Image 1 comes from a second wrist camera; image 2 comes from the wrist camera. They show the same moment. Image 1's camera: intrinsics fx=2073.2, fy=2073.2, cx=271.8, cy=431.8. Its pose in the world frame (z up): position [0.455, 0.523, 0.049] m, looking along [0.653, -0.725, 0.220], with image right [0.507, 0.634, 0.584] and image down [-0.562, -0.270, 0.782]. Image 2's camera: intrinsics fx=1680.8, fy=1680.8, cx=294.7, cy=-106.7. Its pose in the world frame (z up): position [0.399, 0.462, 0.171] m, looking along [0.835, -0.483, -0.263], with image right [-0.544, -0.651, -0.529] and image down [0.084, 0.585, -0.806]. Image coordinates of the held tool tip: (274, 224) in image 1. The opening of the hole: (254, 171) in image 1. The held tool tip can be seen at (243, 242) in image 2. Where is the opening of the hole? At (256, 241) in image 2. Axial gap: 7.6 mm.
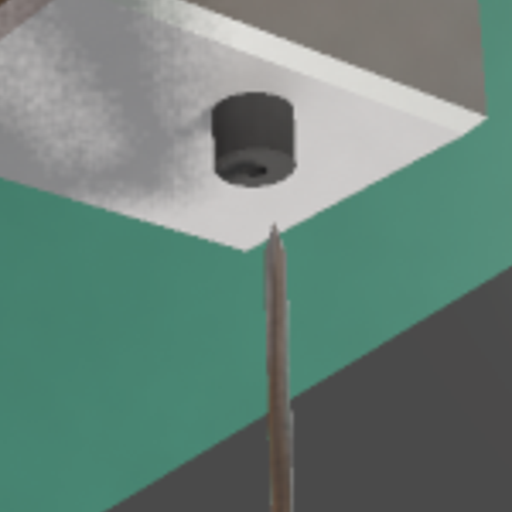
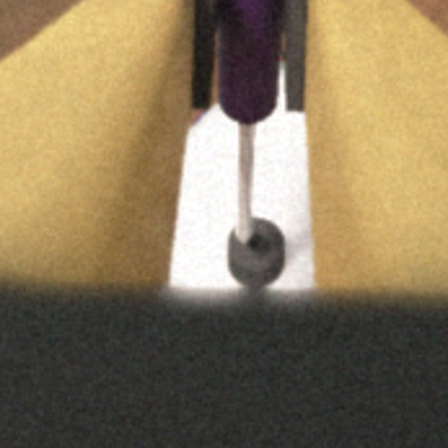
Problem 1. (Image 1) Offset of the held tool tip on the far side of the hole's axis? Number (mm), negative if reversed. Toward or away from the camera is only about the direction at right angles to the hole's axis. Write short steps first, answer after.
Image 1: tip at (274, 224), hole at (254, 171)
Image 2: tip at (243, 242), hole at (256, 241)
Let g be the gap along the axis, d the offset away from image 1's camera, and s the offset to the right in image 1
s ≈ 1.7 mm
In image 1 it looks 5.1 mm out along the axis: 0.9 g + 0.44 d = 5.1
In image 2 it looks -0.2 mm out along the axis: 0.44 g + 0.9 d = -0.2
Solving: g = 7.6 mm, d = -3.9 mm
Answer: -3.9

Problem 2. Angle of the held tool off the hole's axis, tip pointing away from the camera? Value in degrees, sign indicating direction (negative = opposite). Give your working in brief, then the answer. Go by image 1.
If it were straight, the held tool would be seen about 65° from end-on
It's seen about 63° from end-on
Its tail end leans 65 - 63 = 2° towards the camera, so its tip points away from the camera
Answer: 2

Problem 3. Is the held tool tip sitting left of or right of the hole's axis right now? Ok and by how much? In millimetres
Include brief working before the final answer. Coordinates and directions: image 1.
Tip at (274, 224), hole at (254, 171)
Gap along the axis ≈ 7.6 mm
Pushed straight in, it lands at (271, 152)
Its miss has a component of 17.2 px right
Scale that way ≈ 10.26 px/mm
Offset = 17.2 / 10.26 = 1.7 mm
Answer: 1.7 mm right

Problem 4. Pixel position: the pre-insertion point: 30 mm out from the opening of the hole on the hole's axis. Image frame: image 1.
(264, 460)

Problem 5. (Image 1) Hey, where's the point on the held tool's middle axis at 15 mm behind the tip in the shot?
(278, 369)

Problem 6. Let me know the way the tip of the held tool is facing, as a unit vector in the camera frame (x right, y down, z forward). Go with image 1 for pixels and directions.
[-0.03, -0.93, 0.36]

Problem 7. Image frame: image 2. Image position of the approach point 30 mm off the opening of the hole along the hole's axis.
(259, 133)

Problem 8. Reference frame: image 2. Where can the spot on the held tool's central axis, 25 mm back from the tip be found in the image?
(246, 157)

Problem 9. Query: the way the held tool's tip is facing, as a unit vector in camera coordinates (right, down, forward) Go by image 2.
[-0.04, 0.58, 0.81]

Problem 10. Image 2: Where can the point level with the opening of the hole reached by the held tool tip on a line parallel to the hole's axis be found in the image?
(243, 267)
